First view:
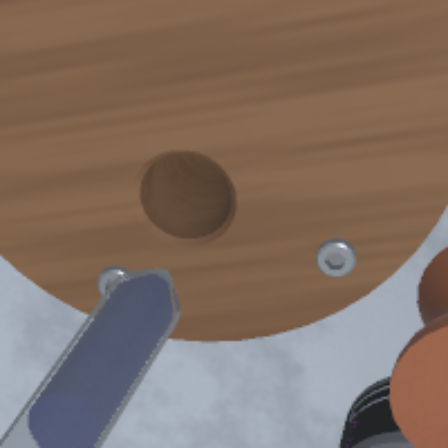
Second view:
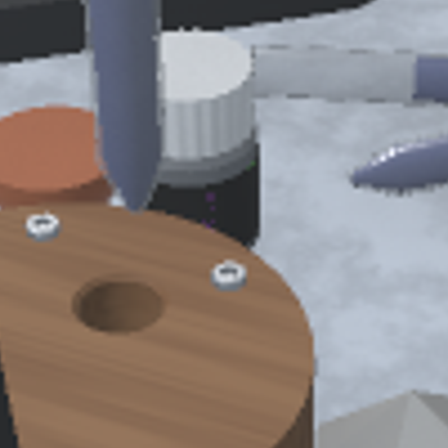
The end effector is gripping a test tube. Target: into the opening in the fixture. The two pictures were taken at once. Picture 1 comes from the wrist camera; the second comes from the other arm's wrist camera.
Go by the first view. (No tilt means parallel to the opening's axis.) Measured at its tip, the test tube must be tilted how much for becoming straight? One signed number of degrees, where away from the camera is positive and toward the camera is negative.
-2°
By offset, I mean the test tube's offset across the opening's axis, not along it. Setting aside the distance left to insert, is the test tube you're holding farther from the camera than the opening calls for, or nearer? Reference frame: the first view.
Farther
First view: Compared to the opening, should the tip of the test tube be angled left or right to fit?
Left.
